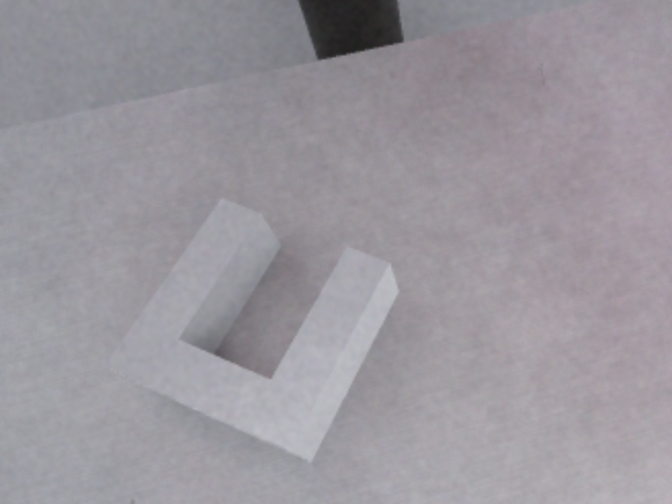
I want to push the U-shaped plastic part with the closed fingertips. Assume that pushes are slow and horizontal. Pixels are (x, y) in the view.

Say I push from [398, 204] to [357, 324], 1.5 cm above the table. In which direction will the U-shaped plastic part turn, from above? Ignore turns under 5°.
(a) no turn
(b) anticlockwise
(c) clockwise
c
